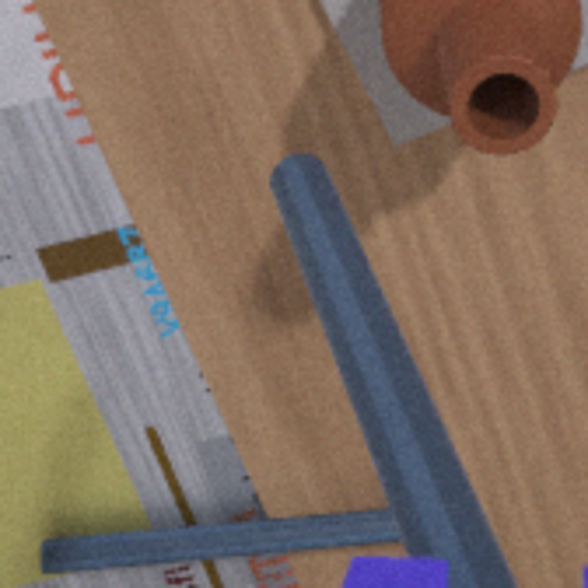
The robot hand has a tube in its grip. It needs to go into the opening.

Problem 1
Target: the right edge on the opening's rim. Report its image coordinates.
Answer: (540, 103)
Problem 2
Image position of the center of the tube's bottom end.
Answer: (299, 179)
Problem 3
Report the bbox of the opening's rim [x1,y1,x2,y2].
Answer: [467, 73, 540, 140]
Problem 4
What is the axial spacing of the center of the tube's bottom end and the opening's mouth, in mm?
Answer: 23
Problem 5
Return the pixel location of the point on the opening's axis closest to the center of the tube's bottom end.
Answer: (520, 168)
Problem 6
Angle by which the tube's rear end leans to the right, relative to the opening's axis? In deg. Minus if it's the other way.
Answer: 12
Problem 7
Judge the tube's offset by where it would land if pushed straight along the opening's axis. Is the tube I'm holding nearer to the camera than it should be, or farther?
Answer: It's nearer than it should be.
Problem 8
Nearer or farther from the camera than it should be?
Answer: nearer
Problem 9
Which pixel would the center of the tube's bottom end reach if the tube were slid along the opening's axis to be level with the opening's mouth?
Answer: (302, 115)
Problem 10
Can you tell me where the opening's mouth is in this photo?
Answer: (503, 107)
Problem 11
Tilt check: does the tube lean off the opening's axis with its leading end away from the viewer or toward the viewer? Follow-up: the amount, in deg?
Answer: 3° toward
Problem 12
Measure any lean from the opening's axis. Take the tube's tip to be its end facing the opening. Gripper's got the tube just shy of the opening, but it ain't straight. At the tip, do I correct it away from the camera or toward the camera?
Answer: Away
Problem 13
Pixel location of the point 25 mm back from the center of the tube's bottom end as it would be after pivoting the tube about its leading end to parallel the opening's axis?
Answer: (293, 264)
